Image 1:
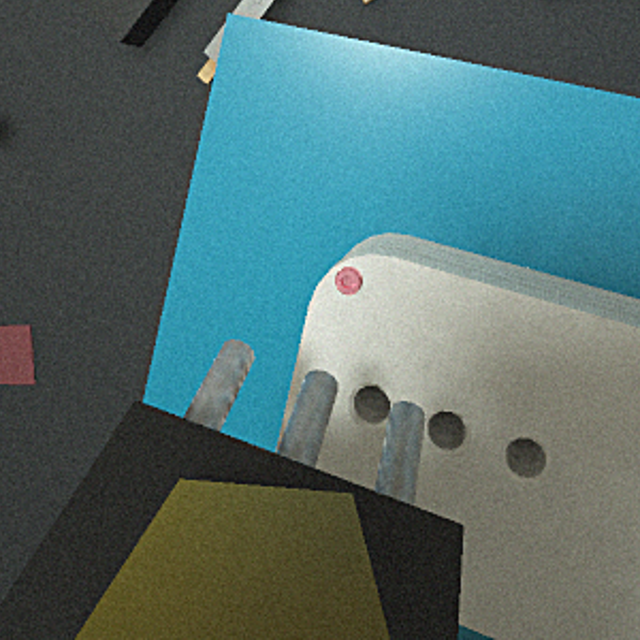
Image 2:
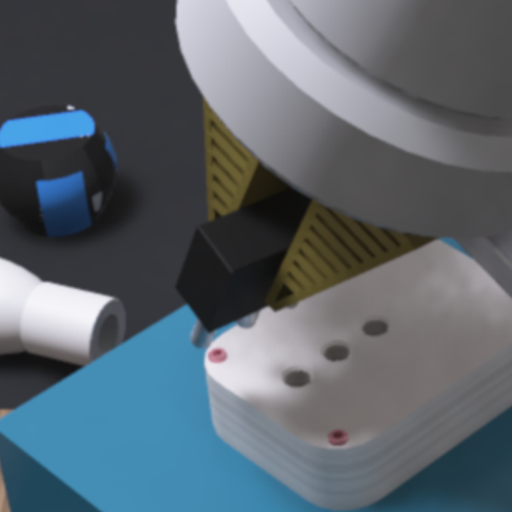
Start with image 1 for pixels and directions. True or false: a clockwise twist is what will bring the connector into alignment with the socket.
False
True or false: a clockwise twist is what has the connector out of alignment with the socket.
True
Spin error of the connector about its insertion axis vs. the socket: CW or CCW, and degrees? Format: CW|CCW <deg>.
CW 5
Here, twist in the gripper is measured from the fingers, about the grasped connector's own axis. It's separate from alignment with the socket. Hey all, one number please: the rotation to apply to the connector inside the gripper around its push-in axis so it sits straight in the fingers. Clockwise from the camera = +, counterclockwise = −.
-7°
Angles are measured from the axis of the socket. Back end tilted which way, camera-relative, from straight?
Away from the camera.
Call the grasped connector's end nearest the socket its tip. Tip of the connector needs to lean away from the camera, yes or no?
Yes
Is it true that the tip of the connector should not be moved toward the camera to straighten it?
Yes
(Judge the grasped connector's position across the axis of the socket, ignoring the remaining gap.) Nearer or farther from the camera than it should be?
nearer
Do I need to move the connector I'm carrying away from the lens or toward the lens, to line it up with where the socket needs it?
I need to move it away from the lens.
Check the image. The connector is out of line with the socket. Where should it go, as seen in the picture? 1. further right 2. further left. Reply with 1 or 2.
1
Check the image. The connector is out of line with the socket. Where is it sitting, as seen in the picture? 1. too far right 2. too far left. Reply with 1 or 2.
2
